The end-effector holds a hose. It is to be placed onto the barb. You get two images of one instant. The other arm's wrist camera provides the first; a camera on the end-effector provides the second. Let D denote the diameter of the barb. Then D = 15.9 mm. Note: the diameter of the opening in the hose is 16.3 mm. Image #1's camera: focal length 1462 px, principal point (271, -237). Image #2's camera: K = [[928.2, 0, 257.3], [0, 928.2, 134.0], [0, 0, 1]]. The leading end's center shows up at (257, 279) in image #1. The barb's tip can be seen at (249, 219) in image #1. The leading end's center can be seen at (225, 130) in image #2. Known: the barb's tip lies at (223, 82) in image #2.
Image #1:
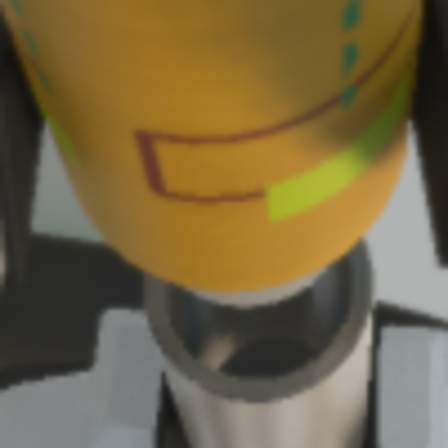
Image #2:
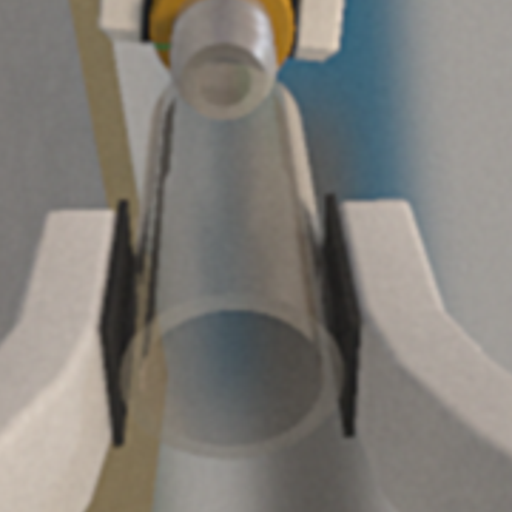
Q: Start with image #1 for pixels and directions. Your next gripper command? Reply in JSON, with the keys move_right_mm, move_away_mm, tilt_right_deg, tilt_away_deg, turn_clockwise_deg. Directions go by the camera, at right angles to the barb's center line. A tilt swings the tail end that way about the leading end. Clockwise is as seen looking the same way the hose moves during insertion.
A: {"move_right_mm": 0.0, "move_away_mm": 0.0, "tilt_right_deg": 0, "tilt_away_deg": 0, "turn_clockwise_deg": 0}
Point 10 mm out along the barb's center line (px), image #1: (255, 262)
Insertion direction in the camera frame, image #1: [-0.04, -0.61, -0.79]
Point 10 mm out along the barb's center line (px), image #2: (224, 115)
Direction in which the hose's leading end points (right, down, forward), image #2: [-0.04, -0.49, 0.87]
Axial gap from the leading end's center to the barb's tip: 14 mm
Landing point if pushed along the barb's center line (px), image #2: (223, 82)
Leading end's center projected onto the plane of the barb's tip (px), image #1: (249, 219)
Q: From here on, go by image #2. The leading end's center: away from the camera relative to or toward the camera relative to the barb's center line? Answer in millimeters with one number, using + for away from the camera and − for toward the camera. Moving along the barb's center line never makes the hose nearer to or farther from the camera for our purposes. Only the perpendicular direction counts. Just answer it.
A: 0
